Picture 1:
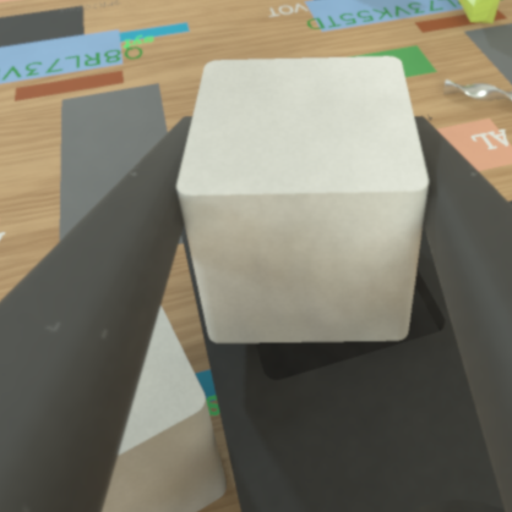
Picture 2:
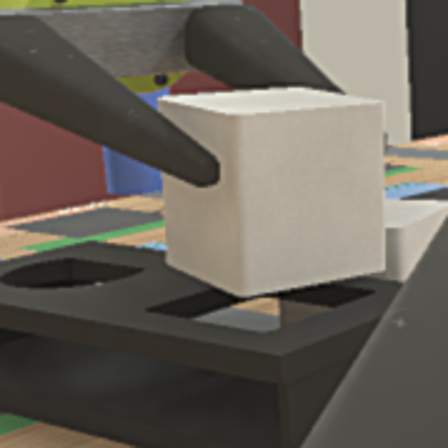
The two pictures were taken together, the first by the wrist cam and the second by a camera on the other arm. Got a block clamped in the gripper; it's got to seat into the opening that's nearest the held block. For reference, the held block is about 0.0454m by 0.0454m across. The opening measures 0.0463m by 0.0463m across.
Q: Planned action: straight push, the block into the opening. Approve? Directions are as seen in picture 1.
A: Not yet. Swing the block's rear end 2.4 degrees toward the viewer, pivoting on its leading end. Turn it 17.5 degrees anticlockwise, as seen from its rear end. Shift the block 5.6 mm to the right and 1.6 mm away from the viewer. Then slide it straight in.

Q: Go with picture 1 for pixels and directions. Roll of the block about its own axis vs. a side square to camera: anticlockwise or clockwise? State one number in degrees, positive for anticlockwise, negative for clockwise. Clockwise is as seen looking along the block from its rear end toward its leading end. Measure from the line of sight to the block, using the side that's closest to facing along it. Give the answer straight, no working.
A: -1.4

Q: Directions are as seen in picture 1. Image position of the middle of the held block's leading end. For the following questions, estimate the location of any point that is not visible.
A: [307, 262]

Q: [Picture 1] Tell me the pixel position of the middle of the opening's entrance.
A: [329, 278]

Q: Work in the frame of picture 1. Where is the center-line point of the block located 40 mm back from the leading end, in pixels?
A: [303, 139]

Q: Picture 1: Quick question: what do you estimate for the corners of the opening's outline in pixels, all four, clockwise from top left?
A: [224, 234], [377, 196], [450, 328], [267, 383]

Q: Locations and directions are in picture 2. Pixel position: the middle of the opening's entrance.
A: [262, 300]

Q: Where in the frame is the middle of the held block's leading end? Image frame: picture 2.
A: [275, 266]

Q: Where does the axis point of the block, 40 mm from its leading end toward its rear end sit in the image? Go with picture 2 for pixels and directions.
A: [270, 122]

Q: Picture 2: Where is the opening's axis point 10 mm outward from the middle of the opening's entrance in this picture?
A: [259, 265]

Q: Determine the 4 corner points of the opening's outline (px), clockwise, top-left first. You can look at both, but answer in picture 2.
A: [139, 310], [259, 274], [380, 291], [265, 332]

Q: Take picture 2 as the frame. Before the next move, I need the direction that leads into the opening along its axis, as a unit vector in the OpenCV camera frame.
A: [0.03, 0.97, 0.22]

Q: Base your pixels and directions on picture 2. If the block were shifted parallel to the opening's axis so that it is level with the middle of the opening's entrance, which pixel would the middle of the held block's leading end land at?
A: [278, 295]

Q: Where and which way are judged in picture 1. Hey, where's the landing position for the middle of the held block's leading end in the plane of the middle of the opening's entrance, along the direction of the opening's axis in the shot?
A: [307, 282]
